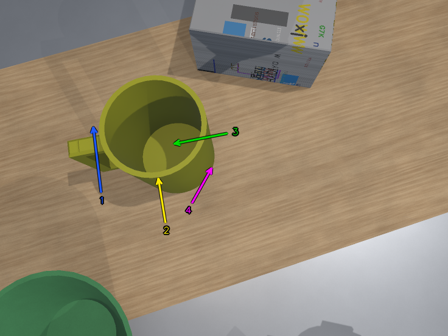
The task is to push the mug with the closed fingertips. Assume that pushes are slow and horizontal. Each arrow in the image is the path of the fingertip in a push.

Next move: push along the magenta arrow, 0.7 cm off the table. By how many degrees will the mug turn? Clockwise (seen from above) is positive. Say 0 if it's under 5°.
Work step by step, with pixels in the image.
The push goes from (192, 202) to (211, 168).
In the image, it goes mostly up.
The center of mass is at (161, 146). Projected to the push's height, it's at (169, 155).
The push's line passes right of the center of mass.
Pushing up, right of the center of mass, turns it counterclockwise.
Answer: -17
